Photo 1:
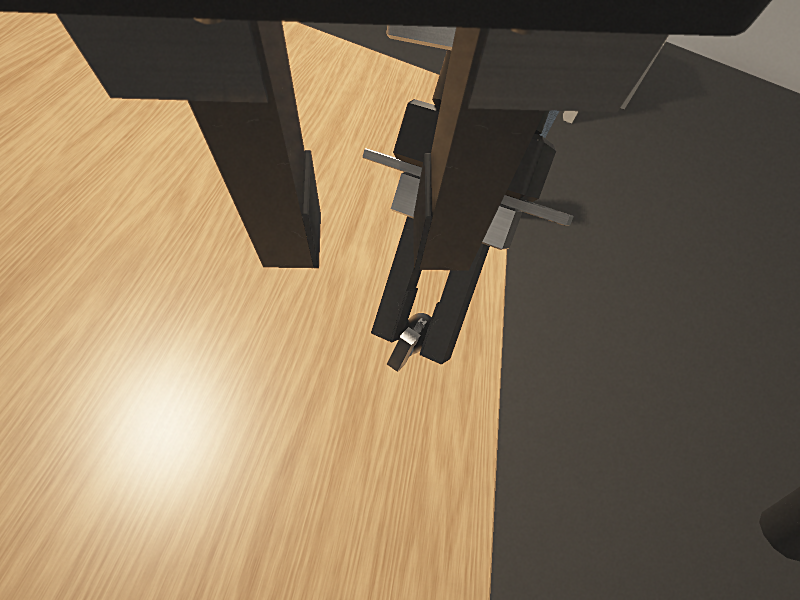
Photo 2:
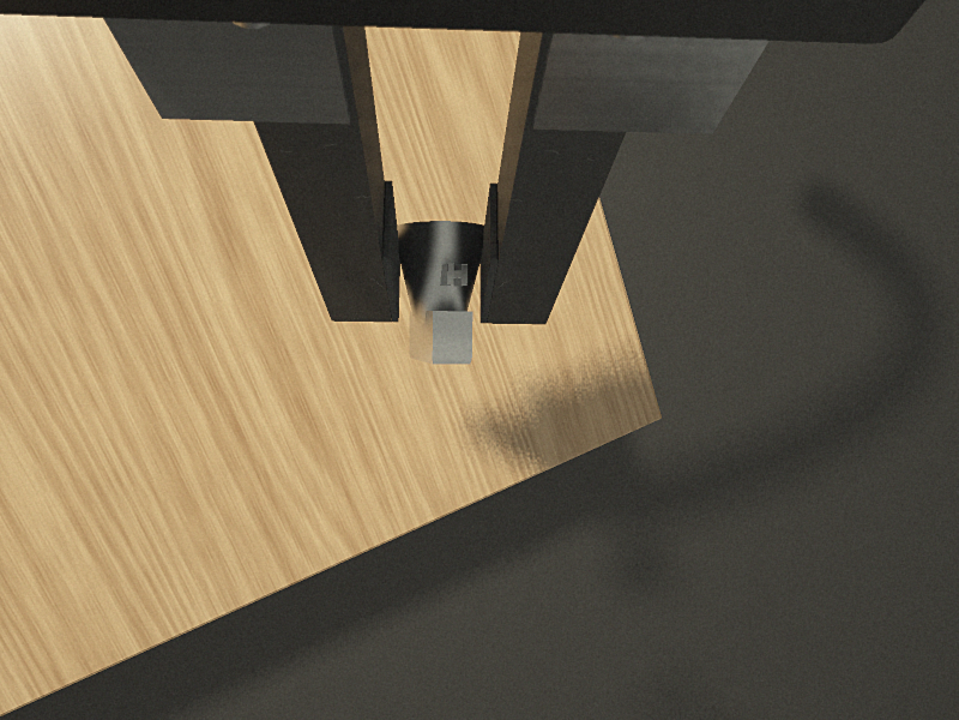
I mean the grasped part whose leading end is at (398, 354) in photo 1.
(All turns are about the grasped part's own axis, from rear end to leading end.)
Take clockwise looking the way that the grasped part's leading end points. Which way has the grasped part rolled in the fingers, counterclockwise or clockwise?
Counterclockwise
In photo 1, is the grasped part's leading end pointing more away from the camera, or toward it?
Toward
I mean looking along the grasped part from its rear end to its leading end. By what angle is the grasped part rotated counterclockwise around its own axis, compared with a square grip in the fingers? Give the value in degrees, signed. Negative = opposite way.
13
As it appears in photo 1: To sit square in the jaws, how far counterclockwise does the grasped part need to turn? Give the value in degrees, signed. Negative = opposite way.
13
